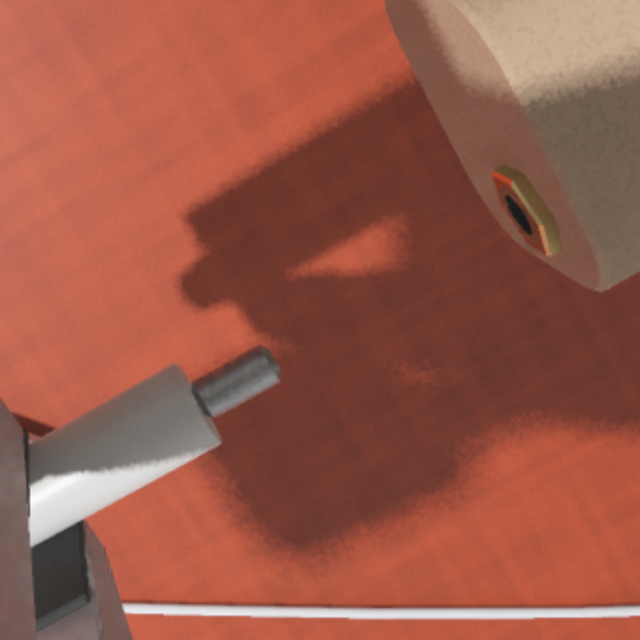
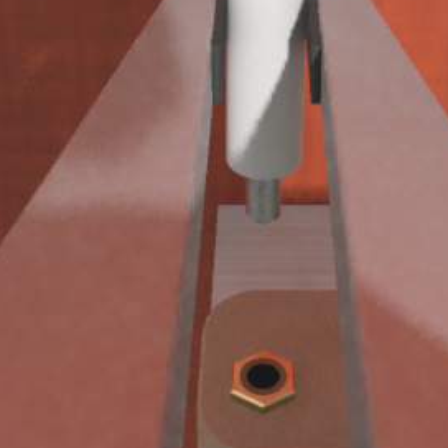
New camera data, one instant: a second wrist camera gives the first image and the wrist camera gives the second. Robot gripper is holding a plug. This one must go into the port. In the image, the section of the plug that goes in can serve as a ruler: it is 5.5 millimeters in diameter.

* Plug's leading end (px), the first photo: [275, 360]
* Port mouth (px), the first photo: [518, 214]
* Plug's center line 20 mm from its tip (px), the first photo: [137, 436]
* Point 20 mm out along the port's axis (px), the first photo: [372, 298]
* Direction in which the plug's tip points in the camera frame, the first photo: [0.85, -0.50, -0.18]
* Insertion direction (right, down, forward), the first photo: [0.84, -0.51, -0.17]
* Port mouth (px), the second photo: [263, 376]
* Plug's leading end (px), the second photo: [263, 216]
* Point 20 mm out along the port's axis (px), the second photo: [263, 281]
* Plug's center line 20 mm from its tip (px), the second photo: [265, 107]
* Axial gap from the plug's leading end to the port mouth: 34.2 mm
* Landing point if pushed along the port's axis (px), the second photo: [262, 383]
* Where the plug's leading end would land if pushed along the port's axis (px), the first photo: [524, 218]

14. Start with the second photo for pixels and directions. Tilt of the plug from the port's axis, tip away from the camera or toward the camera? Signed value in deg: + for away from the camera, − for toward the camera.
0

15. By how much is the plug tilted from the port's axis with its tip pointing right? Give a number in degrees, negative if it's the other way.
-1

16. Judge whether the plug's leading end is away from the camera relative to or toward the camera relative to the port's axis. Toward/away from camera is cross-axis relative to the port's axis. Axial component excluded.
Toward
